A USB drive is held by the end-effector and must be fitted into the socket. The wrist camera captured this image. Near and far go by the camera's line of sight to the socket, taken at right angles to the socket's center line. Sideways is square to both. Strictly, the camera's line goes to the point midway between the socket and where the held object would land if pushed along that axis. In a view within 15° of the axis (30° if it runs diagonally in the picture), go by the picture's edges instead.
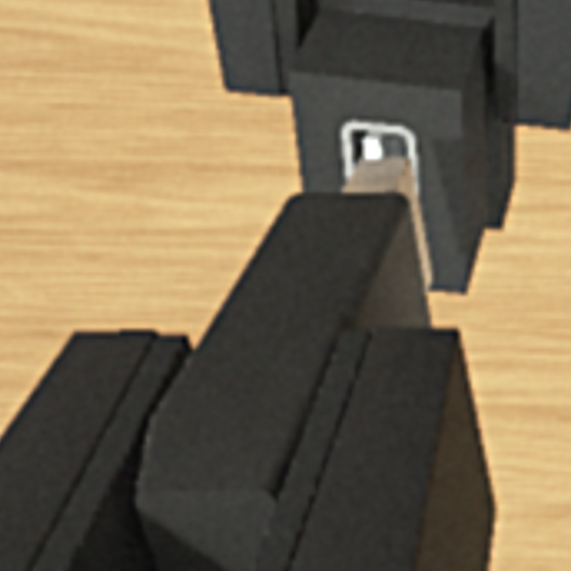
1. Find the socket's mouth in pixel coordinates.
(382, 189)

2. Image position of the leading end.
(397, 220)

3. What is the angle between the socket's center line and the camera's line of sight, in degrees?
34 degrees

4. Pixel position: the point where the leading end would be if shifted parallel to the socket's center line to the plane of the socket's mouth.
(420, 155)

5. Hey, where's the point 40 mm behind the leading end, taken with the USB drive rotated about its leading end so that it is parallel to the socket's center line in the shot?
(280, 538)

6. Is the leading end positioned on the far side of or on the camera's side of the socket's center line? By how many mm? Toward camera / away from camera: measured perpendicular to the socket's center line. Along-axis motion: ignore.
Camera's side, 5 mm

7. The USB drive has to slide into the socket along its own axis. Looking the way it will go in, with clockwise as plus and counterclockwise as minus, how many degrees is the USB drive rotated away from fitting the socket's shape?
-8°

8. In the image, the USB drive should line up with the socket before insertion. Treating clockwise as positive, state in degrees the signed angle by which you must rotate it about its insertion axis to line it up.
+8°

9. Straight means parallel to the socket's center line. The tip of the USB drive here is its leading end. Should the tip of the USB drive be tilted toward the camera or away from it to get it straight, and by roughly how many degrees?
Toward the camera, 6°

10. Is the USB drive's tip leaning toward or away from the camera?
It's leaning away from the camera.

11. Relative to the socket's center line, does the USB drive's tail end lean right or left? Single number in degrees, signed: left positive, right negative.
2

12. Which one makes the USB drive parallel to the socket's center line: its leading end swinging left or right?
Left

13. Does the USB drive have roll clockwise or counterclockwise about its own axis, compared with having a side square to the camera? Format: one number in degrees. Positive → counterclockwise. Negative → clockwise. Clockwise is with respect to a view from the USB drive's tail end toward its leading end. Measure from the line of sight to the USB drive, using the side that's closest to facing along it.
31

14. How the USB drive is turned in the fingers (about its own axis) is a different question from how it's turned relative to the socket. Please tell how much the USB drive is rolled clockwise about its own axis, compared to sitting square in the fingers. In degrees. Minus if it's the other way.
0
